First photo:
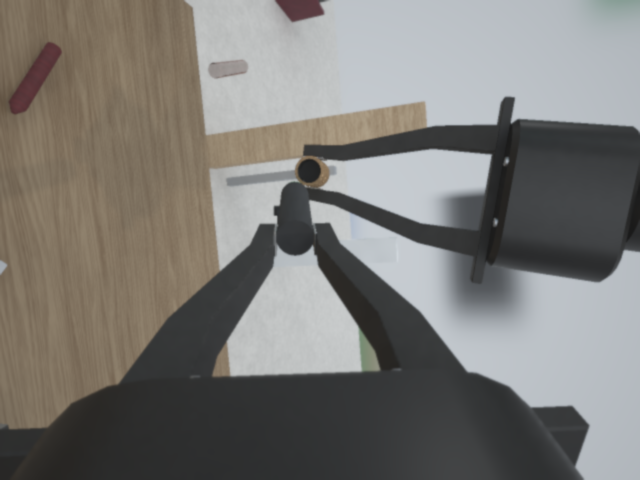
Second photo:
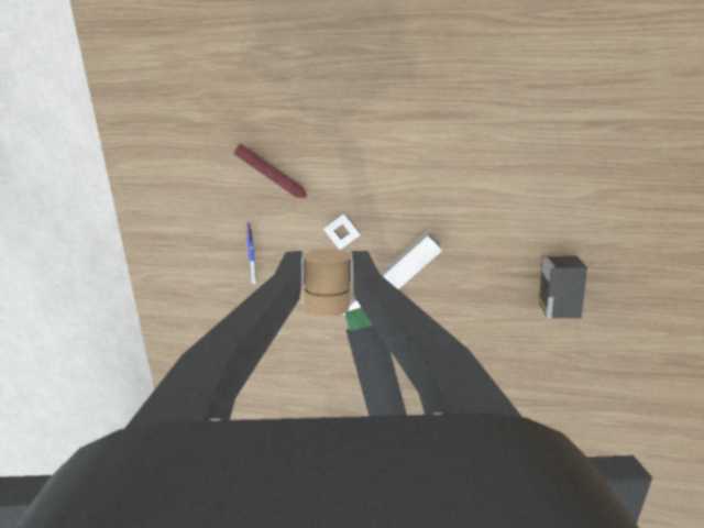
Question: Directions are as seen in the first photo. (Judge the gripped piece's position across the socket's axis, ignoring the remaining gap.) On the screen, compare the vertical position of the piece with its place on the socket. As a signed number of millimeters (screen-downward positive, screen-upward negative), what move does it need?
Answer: -13.3 mm
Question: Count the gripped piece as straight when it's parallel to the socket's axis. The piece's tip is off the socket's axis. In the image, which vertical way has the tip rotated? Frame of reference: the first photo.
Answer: Up
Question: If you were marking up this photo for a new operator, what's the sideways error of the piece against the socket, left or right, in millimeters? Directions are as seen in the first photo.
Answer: Left, 8.8 mm
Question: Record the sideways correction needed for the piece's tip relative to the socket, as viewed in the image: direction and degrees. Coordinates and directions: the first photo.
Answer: Right, 13.9°
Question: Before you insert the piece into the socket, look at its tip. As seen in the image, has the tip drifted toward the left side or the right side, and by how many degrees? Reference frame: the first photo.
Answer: The left side, 13.9 degrees
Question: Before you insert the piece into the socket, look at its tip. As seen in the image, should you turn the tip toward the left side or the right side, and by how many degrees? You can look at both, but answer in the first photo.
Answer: The right side, 13.9 degrees
